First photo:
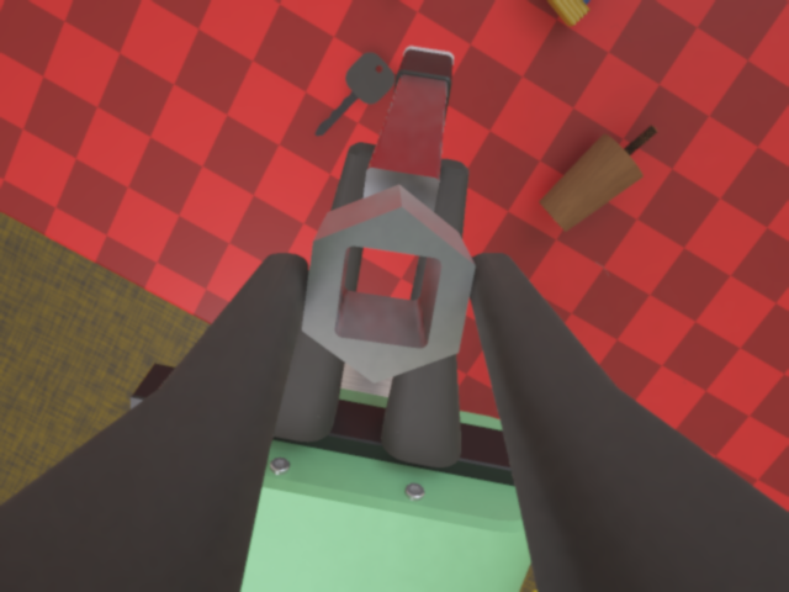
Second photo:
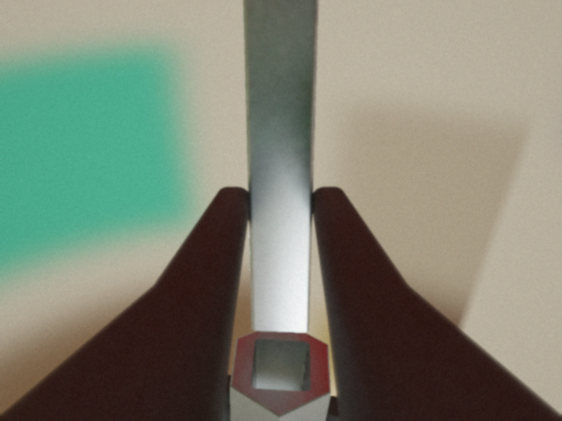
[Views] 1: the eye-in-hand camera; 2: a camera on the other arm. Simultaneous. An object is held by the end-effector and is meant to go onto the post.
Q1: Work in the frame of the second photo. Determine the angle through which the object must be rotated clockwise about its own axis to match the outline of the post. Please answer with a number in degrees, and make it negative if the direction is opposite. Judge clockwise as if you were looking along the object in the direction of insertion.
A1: -1
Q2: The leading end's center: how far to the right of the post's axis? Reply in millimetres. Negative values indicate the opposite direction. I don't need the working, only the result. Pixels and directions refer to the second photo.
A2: +0.1
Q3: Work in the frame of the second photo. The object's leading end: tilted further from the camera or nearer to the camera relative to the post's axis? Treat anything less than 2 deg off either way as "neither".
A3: Nearer
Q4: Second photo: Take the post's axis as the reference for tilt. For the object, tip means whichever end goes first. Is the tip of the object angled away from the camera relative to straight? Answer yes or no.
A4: no
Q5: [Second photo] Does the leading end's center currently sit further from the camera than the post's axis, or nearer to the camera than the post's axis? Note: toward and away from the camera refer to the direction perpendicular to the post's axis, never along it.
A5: Nearer
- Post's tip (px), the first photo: (398, 206)
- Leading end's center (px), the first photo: (387, 258)
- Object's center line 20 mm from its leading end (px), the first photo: (387, 292)
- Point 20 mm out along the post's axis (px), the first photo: (387, 259)
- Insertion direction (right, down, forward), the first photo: [0.09, -0.51, 0.86]
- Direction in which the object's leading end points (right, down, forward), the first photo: [-0.01, -0.29, 0.96]
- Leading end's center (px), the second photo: (281, 363)
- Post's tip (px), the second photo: (281, 314)
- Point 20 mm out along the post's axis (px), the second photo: (281, 382)
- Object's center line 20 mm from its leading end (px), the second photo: (277, 411)
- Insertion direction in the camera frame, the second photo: [0.00, -0.92, -0.38]
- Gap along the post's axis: 9.5 mm
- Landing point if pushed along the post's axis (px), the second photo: (281, 329)
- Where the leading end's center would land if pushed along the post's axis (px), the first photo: (392, 234)
